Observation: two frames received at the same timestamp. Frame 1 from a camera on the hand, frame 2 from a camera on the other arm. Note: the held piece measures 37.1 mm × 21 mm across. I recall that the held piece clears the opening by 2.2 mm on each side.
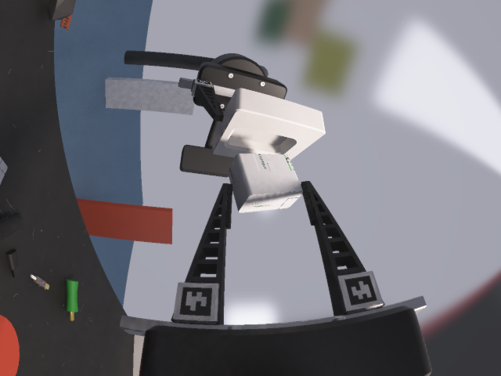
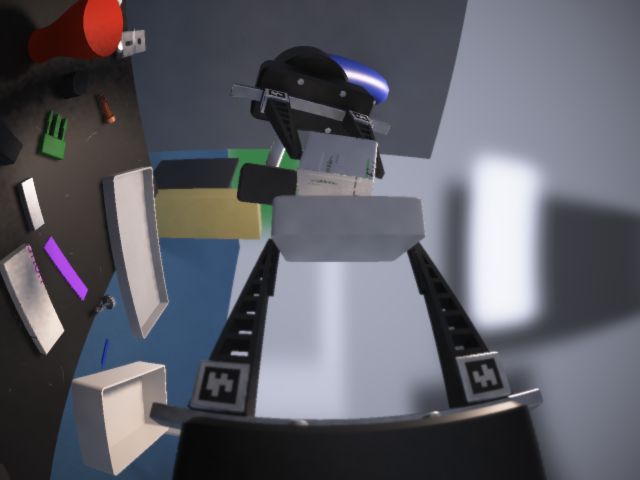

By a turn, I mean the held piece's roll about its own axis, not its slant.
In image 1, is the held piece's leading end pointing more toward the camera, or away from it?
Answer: away
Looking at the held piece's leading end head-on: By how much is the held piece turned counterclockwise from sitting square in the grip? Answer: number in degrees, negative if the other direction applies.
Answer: 21.6
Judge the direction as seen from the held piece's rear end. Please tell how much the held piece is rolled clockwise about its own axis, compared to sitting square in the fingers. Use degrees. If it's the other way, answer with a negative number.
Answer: 21.6
